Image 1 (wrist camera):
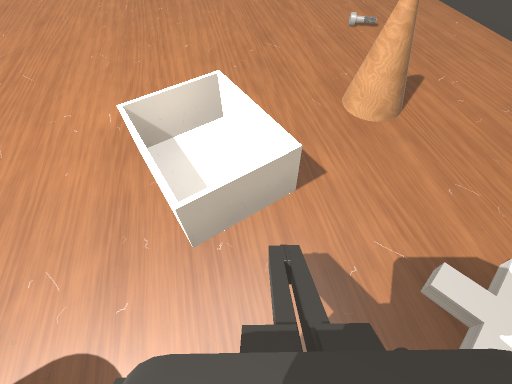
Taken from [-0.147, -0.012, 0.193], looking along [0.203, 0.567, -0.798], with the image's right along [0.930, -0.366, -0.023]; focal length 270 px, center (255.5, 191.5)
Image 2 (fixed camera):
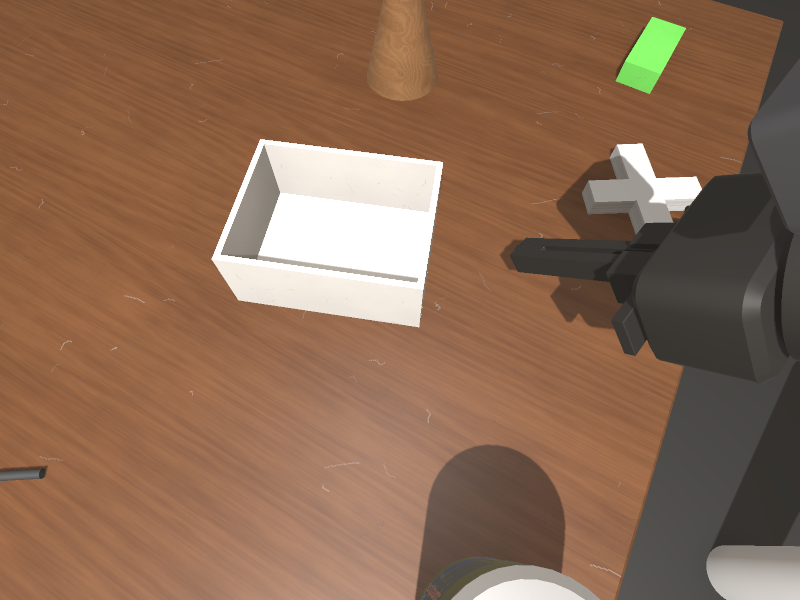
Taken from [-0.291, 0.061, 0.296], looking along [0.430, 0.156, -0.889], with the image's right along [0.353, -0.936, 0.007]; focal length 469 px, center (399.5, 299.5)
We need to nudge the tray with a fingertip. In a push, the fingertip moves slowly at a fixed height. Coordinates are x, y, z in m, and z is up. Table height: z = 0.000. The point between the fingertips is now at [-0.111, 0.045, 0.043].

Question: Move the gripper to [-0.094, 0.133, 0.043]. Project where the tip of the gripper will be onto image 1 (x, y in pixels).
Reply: [255, 150]

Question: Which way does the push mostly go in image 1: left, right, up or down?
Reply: up

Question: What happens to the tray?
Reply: It slides, and turns counterclockwise by about 15° (seen from above).
